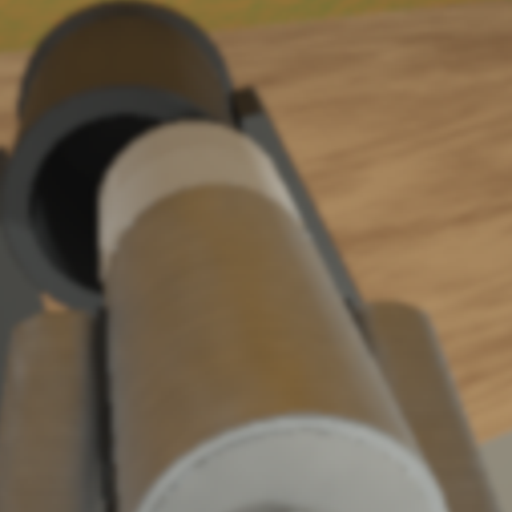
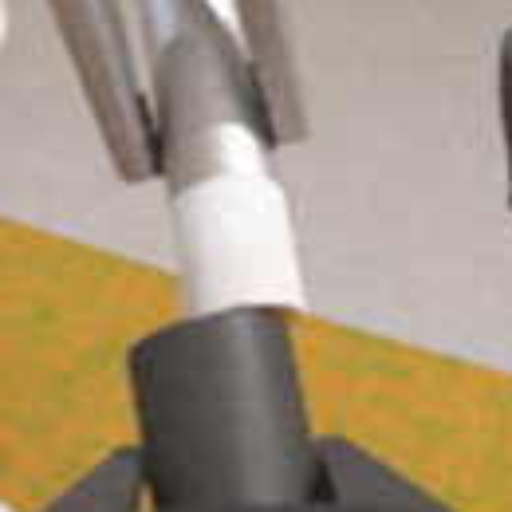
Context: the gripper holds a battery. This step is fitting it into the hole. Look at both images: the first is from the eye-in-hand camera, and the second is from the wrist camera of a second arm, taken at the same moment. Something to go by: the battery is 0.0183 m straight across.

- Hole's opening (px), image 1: (125, 207)
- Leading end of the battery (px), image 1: (191, 209)
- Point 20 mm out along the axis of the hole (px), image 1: (125, 278)
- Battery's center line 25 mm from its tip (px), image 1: (217, 301)
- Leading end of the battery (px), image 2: (246, 326)
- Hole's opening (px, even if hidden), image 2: (207, 343)
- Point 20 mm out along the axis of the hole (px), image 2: (184, 228)
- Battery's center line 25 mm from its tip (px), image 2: (221, 183)
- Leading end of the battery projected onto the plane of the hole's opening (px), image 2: (248, 332)
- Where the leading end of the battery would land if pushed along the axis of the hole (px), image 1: (191, 206)
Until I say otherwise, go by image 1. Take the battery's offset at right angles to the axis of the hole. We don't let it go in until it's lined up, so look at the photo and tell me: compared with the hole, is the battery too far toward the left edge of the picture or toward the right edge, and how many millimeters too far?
Toward the right edge, 6.5 mm
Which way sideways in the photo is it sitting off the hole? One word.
right
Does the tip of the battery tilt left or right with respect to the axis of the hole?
Left
